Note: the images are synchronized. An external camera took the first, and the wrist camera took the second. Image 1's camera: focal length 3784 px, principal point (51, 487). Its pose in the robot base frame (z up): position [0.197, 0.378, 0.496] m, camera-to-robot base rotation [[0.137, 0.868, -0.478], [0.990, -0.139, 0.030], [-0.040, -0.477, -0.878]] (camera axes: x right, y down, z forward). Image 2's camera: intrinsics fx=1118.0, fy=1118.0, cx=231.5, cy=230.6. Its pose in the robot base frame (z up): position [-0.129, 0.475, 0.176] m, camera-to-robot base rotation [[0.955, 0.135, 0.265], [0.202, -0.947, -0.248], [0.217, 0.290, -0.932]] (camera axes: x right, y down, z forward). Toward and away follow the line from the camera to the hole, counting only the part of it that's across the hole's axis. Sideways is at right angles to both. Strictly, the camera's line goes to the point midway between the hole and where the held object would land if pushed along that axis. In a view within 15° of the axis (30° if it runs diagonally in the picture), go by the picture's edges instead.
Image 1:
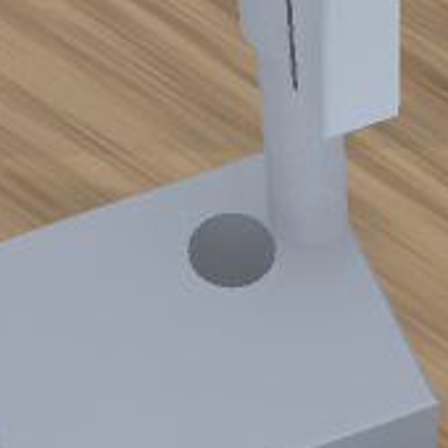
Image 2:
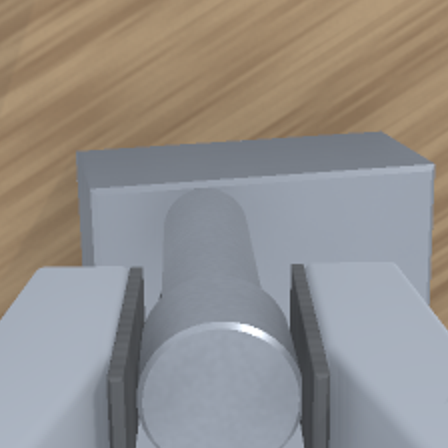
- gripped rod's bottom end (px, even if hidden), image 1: (309, 223)
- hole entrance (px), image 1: (231, 250)
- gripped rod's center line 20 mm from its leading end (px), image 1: (302, 128)
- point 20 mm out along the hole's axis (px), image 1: (232, 174)
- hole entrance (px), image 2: (203, 304)
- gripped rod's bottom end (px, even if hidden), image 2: (205, 225)
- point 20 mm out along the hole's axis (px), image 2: (234, 361)
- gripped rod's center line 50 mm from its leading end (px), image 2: (219, 381)
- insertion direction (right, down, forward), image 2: [-0.22, -0.29, 0.93]
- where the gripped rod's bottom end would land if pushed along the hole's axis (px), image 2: (204, 223)
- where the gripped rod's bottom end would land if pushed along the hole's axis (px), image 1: (308, 226)
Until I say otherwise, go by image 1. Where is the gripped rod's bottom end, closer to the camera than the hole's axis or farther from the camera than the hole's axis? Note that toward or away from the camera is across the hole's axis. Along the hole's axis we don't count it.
farther
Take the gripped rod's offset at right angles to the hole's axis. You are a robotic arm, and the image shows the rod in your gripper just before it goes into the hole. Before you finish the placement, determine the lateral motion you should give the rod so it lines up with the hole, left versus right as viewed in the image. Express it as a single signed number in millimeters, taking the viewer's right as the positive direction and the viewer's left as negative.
-11.0 mm
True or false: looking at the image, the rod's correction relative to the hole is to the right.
False
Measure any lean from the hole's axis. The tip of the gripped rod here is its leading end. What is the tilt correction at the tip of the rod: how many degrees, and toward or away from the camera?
9.1° away from the camera
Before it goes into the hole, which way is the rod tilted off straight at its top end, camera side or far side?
Far side
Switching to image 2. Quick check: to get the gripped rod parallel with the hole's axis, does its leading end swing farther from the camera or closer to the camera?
closer
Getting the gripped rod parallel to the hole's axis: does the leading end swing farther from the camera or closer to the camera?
closer
